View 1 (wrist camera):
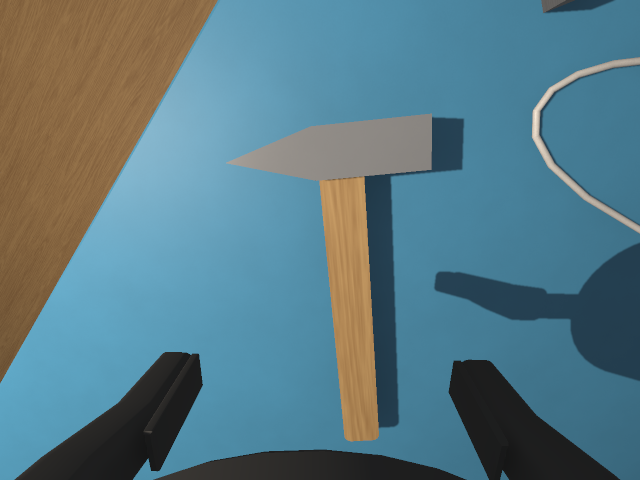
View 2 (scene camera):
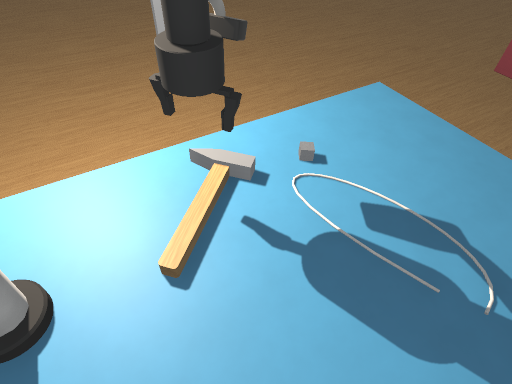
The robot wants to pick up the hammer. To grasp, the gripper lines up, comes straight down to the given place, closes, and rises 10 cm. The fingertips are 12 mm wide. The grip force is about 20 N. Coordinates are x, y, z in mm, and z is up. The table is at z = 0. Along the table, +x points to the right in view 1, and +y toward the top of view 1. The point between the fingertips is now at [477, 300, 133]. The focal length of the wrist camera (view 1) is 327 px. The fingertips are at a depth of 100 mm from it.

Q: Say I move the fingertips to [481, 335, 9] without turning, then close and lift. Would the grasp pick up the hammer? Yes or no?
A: Yes
